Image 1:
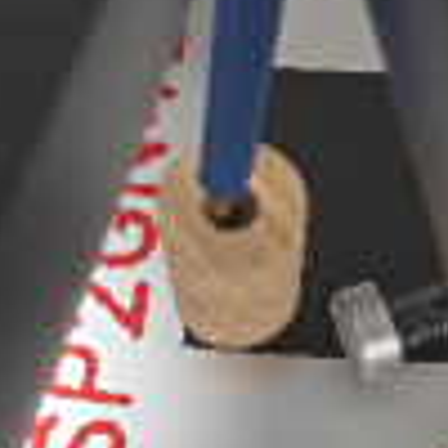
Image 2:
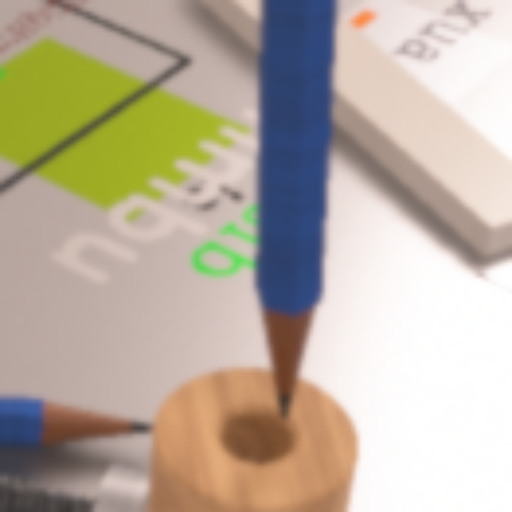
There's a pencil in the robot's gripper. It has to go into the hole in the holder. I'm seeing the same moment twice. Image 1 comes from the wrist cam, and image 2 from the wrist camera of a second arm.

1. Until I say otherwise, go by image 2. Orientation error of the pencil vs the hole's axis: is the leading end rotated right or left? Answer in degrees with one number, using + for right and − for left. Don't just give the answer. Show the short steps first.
Leading end at (284, 417)
30 mm back along its center line: (291, 199)
If it were straight, that would be at (313, 203)
The difference has a component of 22.2 px left
At about 9.78 px/mm, that's 22.2 / 9.78 = 2.3 mm
Its rear end leans asin(2.3 / 30) = 4° that way, so its leading end points right
Final answer: 4

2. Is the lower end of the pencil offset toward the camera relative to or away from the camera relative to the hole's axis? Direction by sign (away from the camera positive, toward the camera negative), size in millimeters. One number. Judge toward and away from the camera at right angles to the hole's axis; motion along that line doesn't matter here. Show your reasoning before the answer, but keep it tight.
Image 2: leading end at (284, 417), hole at (256, 433)
Image 1: leading end at (218, 219), hole at (230, 204)
Let g be the gap along the axis, d the offset away from image 2's camera, and s the offset to the right in image 2
s ≈ 2.8 mm
In image 2 it looks 2.2 mm out along the axis: 0.73 g + 0.68 d - 0.01 s = 2.2
In image 1 it looks -2.2 mm out along the axis: 0.33 g - 0.89 d - 0.32 s = -2.2
Solving: g = 1.3 mm, d = 1.9 mm
Final answer: 1.9

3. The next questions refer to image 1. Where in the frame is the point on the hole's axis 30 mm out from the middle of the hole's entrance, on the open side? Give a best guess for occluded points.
(226, 135)

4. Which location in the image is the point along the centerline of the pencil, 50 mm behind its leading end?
(238, 86)

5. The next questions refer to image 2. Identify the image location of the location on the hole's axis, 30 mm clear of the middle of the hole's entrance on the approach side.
(283, 220)

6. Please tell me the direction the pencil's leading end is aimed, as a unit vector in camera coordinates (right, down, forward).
[0.01, 0.76, 0.65]

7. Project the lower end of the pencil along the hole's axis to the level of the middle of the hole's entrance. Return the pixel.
(283, 425)

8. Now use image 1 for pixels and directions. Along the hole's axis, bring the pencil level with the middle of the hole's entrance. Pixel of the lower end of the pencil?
(218, 221)

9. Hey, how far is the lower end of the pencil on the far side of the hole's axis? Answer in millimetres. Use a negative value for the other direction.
-2.7

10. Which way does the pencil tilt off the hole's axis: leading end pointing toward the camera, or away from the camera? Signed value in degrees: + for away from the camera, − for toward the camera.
-1
